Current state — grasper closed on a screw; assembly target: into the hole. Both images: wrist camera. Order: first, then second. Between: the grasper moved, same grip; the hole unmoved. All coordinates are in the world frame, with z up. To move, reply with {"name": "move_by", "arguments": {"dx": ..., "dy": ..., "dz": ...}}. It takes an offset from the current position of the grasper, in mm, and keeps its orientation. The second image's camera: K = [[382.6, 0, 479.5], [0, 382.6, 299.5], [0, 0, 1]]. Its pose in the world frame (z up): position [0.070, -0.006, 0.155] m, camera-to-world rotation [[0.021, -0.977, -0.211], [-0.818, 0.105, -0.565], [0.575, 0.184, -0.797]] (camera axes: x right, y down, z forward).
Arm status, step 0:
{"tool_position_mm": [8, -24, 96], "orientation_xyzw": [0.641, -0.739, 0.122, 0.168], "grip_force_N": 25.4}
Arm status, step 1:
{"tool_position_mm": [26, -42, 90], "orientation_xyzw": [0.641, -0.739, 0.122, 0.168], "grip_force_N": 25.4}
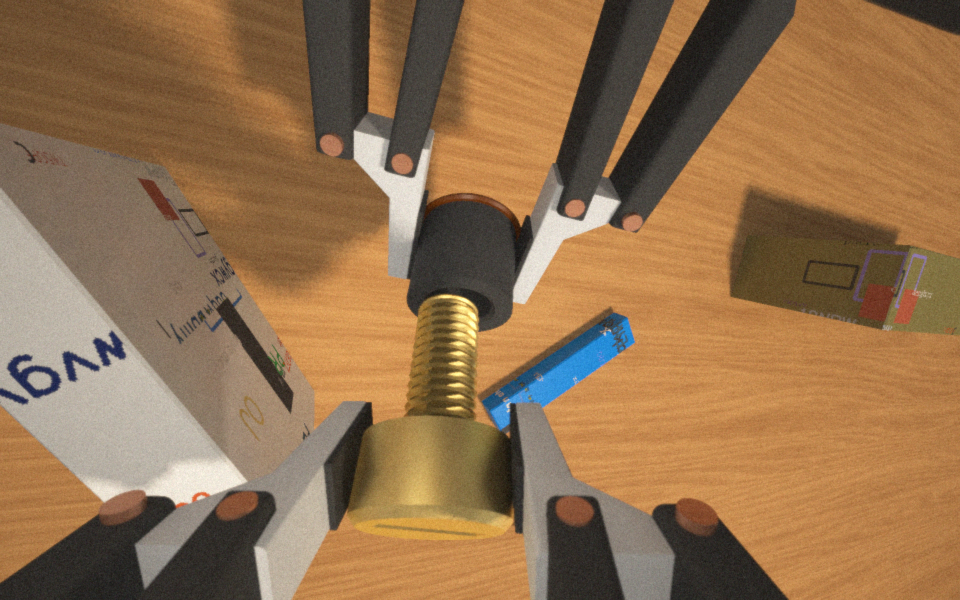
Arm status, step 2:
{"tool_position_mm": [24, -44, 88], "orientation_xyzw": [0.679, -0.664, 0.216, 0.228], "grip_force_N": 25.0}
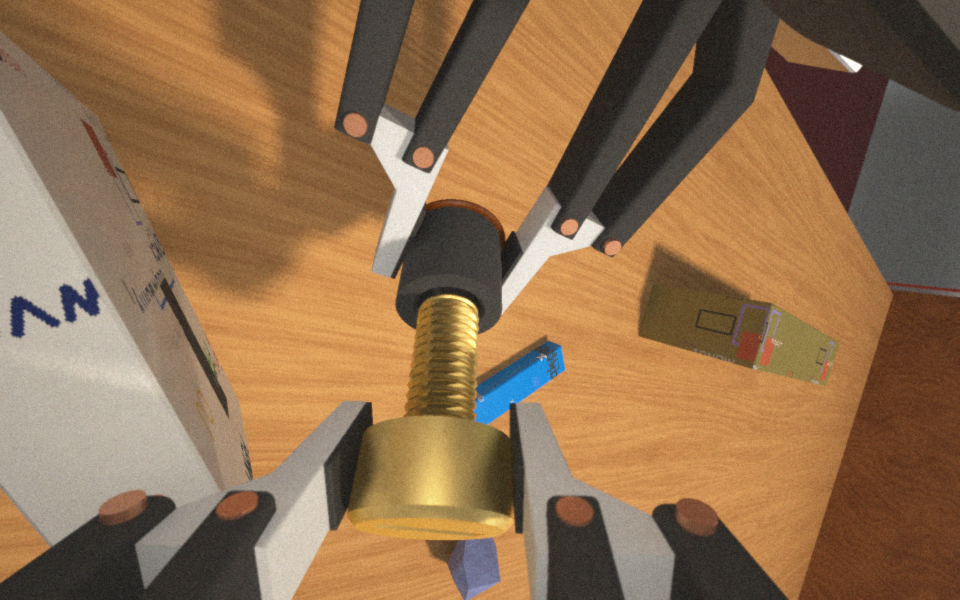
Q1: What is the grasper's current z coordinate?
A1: 88
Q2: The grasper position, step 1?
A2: [26, -42, 90]
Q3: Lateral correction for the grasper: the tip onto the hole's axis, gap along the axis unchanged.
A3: {"name": "move_by", "arguments": {"dx": 0, "dy": 0, "dz": 0}}
